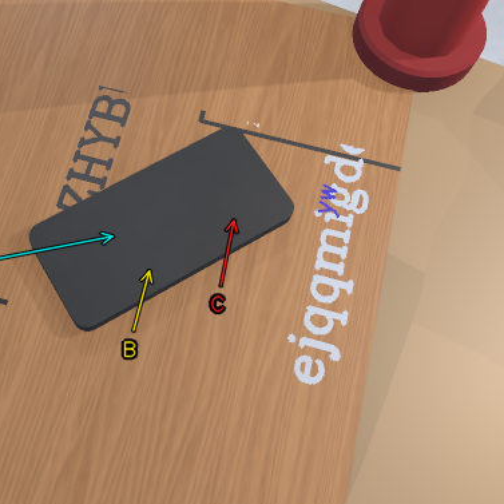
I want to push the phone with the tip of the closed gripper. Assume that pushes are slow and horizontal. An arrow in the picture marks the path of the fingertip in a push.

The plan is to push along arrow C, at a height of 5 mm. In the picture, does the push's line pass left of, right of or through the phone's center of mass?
Right of it

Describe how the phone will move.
It slides, and turns counterclockwise by about 15° (seen from above).
